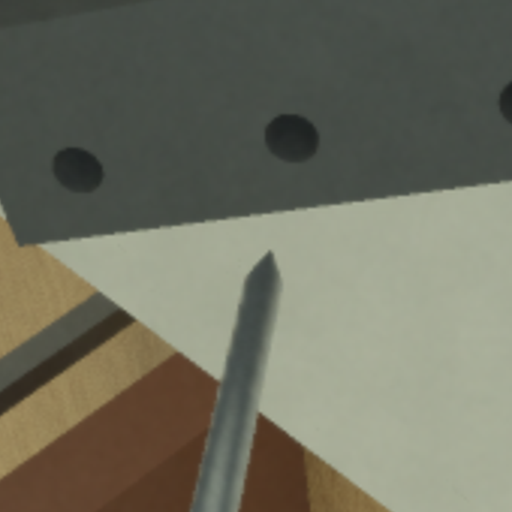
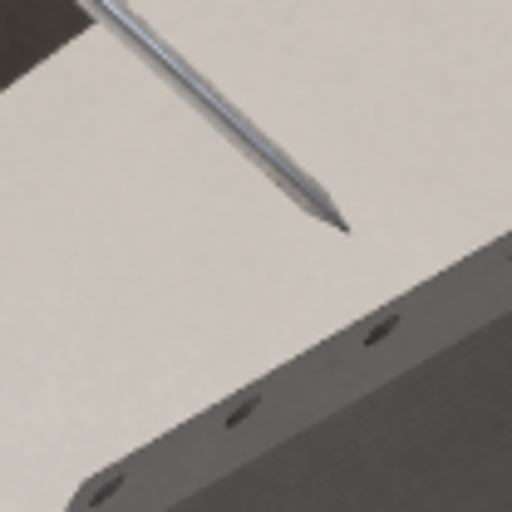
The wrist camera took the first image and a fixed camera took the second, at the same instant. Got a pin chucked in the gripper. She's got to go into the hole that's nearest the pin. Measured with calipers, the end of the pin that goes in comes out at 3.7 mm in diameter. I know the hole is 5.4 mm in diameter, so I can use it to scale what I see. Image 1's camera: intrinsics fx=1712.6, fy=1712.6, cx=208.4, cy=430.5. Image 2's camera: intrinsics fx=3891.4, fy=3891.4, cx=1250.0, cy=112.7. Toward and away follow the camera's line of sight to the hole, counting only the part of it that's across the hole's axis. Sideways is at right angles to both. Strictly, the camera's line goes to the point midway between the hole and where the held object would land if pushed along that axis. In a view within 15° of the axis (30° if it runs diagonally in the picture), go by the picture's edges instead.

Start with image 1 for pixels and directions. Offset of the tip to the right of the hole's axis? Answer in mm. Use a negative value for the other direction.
1.9

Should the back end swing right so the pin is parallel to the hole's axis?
No

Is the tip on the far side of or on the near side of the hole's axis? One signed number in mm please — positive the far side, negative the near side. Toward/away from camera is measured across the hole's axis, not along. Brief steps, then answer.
Image 1: tip at (270, 253), hole at (291, 138)
Image 2: tip at (350, 232), hole at (382, 329)
Let g be the gap along the axis, d the offset away from image 1's camera, and s the offset to the right in image 1
s ≈ 1.9 mm
In image 1 it looks 10.7 mm out along the axis: 0.54 g + 0.84 d - 0.01 s = 10.7
In image 2 it looks 11.2 mm out along the axis: 0.96 g + 0.1 d + 0.25 s = 11.2
Solving: g = 10.5 mm, d = 6.0 mm
So: 6.0

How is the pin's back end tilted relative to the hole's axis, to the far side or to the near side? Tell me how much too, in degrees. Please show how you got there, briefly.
Tip at (270, 253)
30 mm back along its center line: (227, 451)
If it were straight, that would be at (194, 459)
The difference has a component of 17.7 px to the near side
At about 8.9 px/mm, that's 17.7 / 8.9 = 2.0 mm
Its back end leans asin(2.0 / 30) = 4° that way, so its tip points to the far side
So: 4 deg to the near side
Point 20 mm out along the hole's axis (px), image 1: (247, 255)
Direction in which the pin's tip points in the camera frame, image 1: [0.14, -0.62, 0.77]
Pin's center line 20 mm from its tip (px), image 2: (226, 118)
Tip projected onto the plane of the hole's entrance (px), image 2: (407, 296)
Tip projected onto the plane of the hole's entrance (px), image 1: (292, 193)
